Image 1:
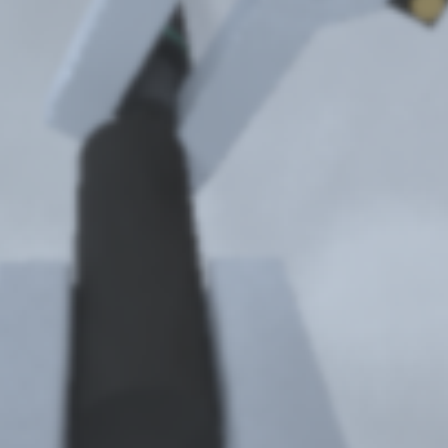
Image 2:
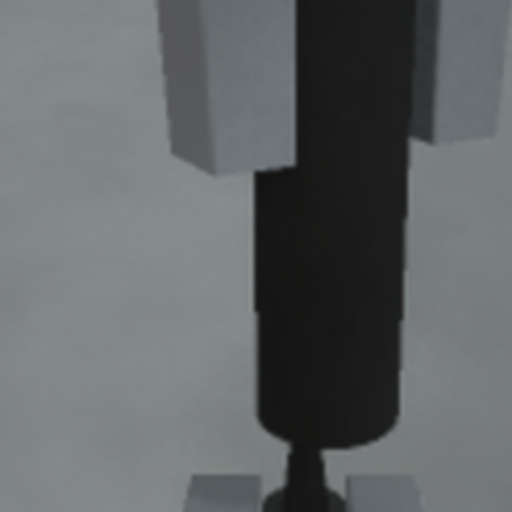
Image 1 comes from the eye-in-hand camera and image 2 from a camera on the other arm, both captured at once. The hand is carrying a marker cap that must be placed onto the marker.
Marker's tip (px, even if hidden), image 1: (148, 158)
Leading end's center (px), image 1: (132, 161)
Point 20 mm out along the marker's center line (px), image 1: (154, 249)
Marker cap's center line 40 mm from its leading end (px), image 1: (142, 379)
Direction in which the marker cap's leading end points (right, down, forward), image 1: [-0.02, -0.38, 0.93]
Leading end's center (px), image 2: (326, 414)
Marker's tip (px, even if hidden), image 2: (305, 432)
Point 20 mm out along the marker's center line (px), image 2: (307, 250)
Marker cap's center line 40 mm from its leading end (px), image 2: (333, 22)
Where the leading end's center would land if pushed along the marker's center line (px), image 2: (326, 430)
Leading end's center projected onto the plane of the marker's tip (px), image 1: (132, 154)

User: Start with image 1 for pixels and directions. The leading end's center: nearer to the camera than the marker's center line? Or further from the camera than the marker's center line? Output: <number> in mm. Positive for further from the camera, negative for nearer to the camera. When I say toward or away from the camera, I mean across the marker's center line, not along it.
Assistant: -0.8

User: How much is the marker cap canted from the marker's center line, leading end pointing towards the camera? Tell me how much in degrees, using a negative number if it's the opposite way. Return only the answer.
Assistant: 0
